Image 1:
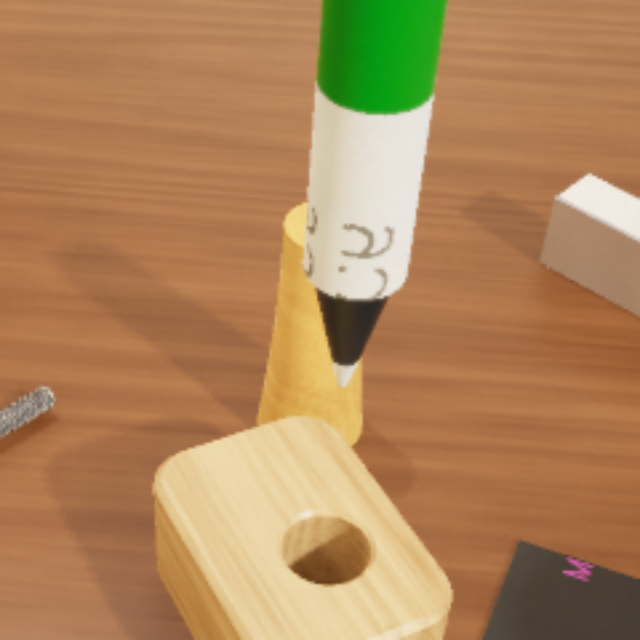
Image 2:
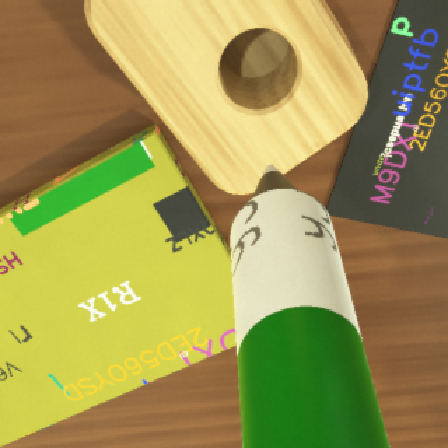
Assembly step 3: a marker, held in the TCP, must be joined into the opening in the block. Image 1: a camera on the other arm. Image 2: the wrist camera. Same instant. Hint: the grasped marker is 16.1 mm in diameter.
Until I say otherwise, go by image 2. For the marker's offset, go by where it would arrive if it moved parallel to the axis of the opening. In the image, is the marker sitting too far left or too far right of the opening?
Left

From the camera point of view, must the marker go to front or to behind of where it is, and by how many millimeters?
To front, 2 mm
